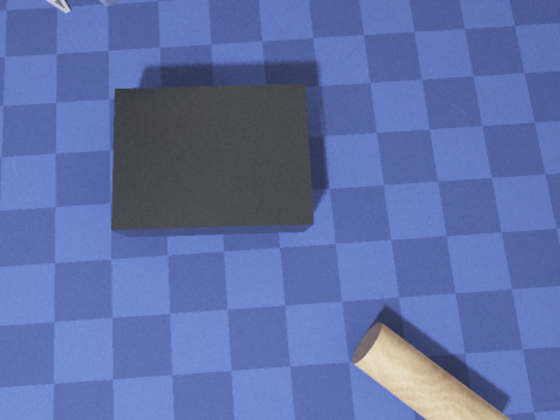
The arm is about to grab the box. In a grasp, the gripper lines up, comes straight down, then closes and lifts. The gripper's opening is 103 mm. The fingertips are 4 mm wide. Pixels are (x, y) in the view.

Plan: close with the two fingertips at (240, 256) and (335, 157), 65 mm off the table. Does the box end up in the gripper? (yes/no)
no
